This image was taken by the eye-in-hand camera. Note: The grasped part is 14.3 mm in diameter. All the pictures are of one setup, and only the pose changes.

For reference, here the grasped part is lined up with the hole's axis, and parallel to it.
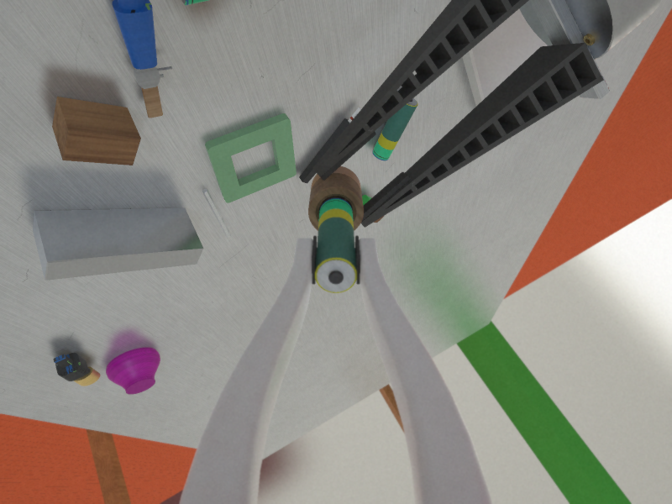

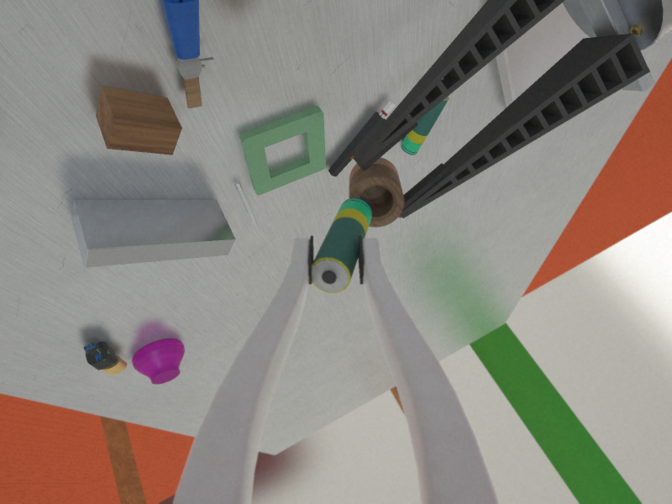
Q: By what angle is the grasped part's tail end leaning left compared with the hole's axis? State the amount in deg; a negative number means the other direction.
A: 11

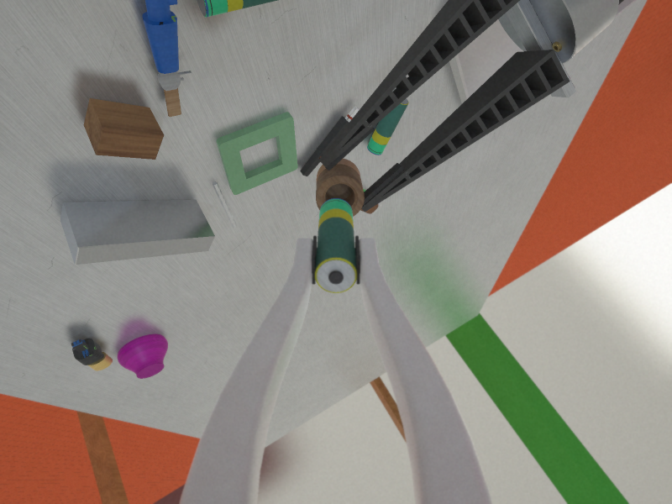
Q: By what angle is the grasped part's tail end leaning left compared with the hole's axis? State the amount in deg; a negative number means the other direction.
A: 1

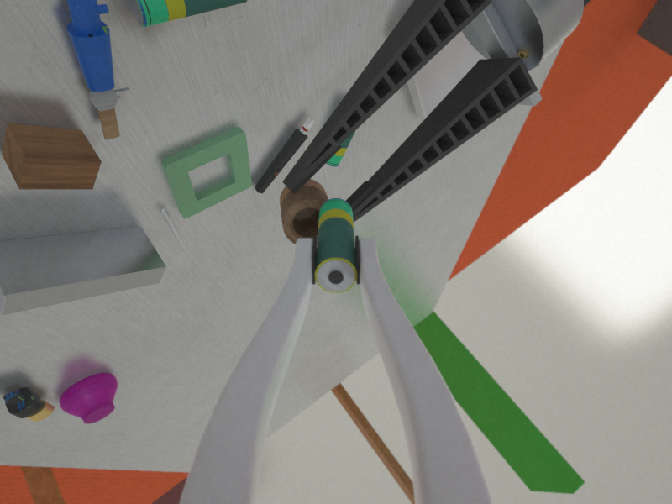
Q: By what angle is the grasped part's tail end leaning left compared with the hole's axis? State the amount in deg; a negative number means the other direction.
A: 9

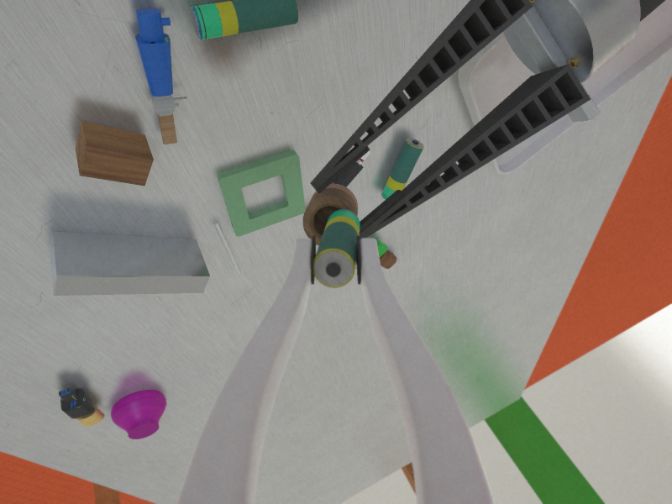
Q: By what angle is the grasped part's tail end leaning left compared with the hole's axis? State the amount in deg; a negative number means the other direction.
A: 1

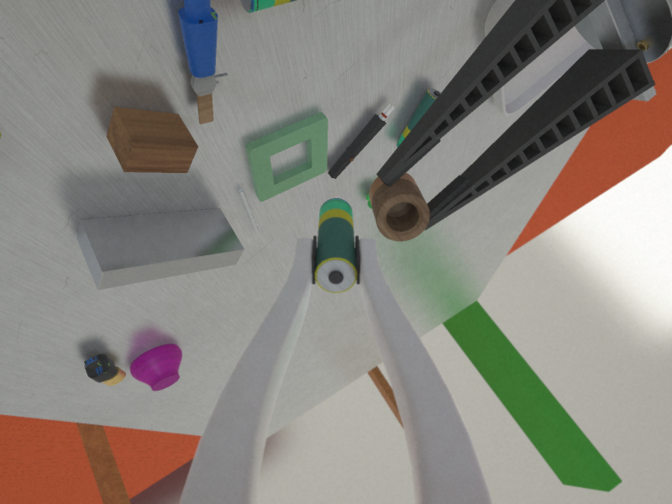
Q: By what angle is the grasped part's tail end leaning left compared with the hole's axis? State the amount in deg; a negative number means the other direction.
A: 3

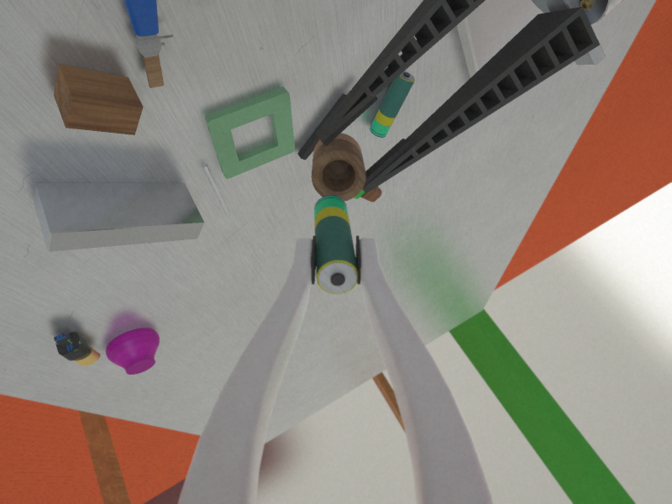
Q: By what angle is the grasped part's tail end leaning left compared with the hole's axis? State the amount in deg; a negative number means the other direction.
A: -2

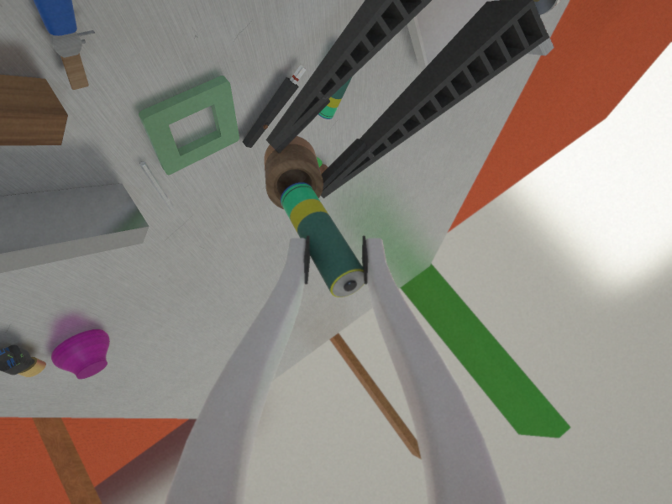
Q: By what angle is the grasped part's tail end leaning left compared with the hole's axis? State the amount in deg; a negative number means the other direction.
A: -15
